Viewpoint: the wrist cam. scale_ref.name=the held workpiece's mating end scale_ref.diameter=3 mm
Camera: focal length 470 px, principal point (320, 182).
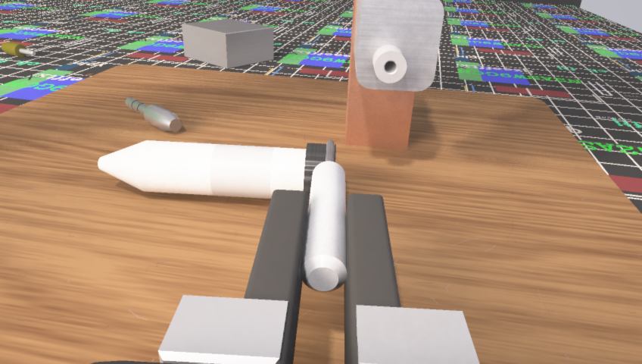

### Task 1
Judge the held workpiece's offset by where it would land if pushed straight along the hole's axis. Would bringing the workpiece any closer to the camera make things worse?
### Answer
No

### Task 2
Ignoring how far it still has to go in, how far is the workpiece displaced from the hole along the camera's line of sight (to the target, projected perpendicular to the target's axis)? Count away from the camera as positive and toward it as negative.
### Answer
+23 mm

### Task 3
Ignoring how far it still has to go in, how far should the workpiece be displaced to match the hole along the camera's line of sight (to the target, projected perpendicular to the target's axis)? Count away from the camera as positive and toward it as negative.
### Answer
-23 mm

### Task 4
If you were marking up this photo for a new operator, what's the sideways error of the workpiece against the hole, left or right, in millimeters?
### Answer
Left, 26 mm
